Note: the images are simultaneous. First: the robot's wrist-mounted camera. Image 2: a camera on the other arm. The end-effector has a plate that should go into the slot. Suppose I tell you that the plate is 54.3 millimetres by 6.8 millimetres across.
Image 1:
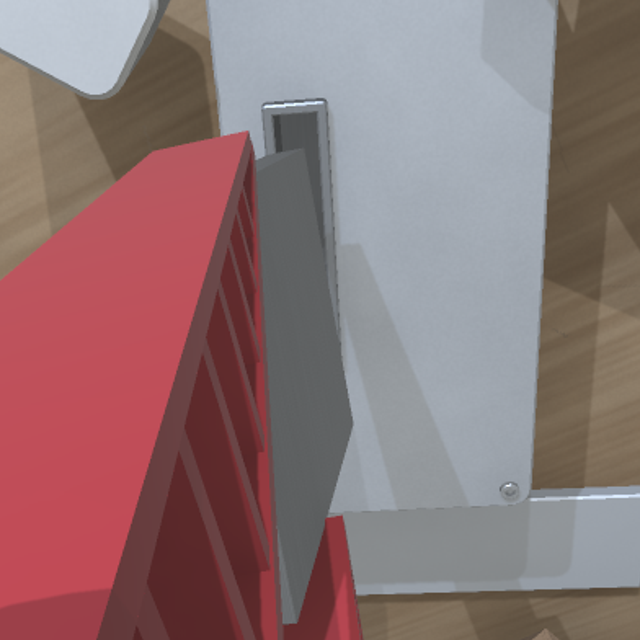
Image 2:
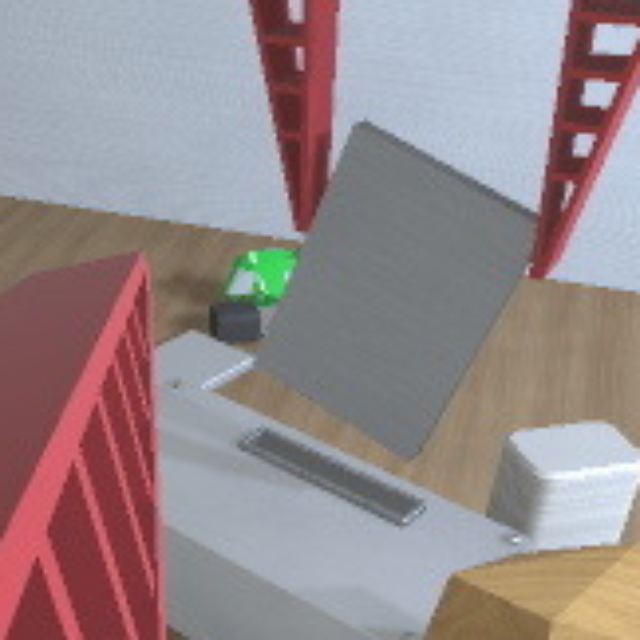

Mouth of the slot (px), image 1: x=304, y=245
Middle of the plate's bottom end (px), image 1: x=312, y=293
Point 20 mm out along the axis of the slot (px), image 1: x=304, y=286
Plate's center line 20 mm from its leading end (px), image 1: x=296, y=317
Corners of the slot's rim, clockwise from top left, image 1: x=272, y=116, x=316, y=112, x=332, y=359, x=293, y=362
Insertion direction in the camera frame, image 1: [0.04, -0.49, 0.87]
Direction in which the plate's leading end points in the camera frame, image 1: [0.19, -0.27, 0.95]
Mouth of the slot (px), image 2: x=329, y=470
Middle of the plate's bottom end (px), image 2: x=334, y=408
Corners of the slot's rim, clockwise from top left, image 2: x=246, y=440, x=263, y=429, x=418, y=502, x=402, y=515
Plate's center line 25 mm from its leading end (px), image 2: x=370, y=337
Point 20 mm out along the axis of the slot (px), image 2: x=337, y=413
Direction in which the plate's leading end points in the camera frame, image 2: [-0.29, 0.71, 0.64]
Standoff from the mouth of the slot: 22.2 mm
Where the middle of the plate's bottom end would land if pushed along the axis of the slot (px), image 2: x=325, y=471
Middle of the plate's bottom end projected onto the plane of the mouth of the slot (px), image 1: x=311, y=247

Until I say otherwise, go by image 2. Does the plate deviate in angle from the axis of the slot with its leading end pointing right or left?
Left

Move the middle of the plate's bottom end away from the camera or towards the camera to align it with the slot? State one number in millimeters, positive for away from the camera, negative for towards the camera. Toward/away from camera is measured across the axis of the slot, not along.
+1.1

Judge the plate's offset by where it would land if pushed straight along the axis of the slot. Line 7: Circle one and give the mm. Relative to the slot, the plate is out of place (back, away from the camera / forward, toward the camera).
Forward, toward the camera, 1.1 mm

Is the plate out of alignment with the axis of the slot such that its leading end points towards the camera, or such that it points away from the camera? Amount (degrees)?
1° away

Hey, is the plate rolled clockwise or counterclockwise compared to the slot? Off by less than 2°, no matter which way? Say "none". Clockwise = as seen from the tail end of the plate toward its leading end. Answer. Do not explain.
Counterclockwise

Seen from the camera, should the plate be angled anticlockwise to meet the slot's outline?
No
